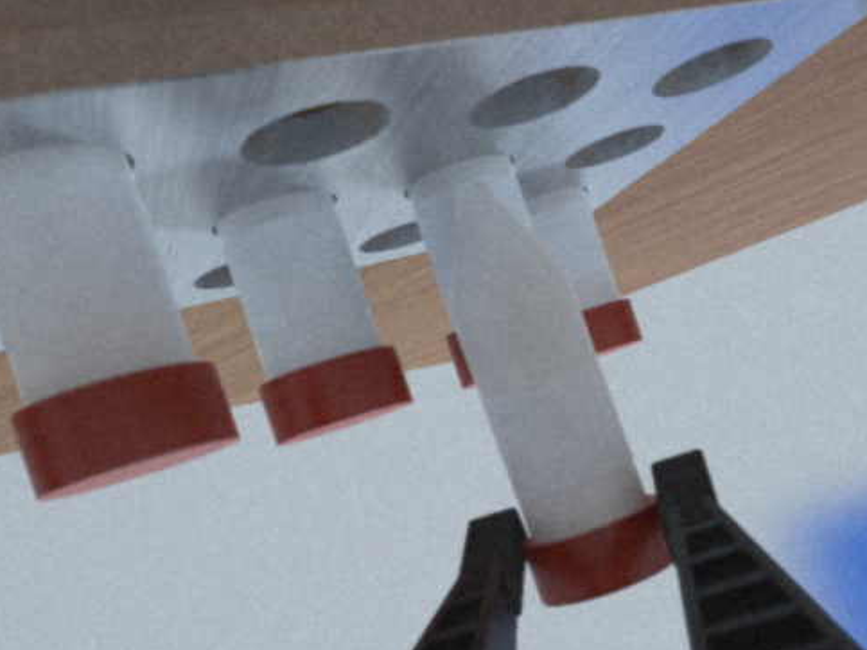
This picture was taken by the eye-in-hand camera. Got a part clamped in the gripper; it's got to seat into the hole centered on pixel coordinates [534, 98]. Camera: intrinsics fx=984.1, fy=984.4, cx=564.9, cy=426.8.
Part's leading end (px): x=470, y=187
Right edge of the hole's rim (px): x=600, y=75
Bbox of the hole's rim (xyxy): [468, 65, 600, 128]
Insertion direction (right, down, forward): [-0.32, -0.95, -0.02]
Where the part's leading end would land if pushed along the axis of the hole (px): x=453, y=138
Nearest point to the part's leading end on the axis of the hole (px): x=551, y=149
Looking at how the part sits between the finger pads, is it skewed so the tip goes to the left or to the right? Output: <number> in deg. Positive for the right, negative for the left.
-1
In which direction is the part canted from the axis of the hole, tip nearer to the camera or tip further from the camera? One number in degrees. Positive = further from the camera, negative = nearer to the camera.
-2
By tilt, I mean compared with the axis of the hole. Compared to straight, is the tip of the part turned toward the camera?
Yes
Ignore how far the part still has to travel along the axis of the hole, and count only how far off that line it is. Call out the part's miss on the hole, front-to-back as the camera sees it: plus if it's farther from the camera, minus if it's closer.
+6.4 mm
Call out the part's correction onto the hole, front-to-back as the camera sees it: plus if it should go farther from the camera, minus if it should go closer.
-6.4 mm
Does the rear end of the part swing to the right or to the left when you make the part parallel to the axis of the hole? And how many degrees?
1° left
